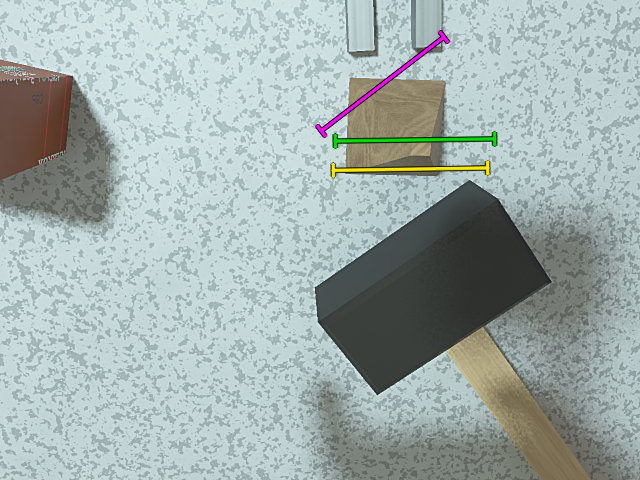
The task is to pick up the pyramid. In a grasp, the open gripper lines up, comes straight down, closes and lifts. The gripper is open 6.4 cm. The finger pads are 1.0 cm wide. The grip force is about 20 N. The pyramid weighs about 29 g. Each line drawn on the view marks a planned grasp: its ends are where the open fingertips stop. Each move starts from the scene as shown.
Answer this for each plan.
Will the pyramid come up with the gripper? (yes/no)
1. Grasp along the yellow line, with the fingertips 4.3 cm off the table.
yes
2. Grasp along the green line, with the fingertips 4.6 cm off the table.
yes
